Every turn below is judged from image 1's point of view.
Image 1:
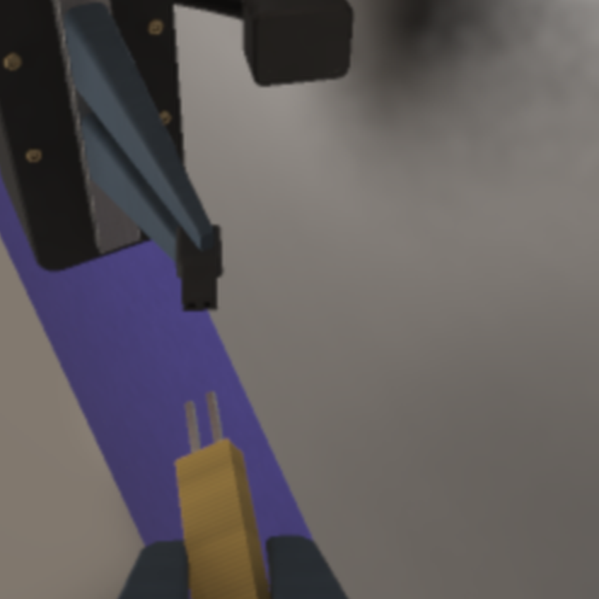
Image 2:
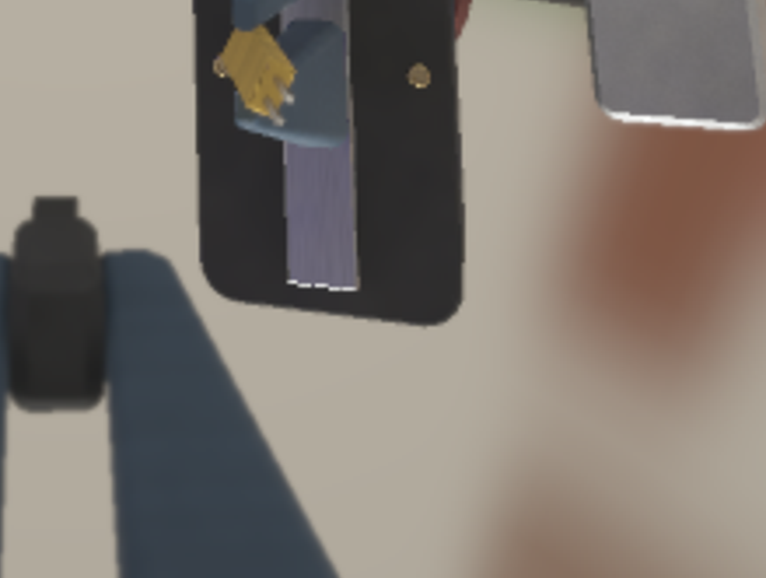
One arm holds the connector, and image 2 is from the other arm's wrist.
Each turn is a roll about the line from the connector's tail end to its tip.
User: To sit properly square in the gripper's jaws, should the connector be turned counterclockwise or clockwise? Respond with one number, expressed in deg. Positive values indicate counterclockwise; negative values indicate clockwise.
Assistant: -26
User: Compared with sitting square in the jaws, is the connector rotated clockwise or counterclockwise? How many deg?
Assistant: Counterclockwise, 26 deg
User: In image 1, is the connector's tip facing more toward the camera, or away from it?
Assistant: Away
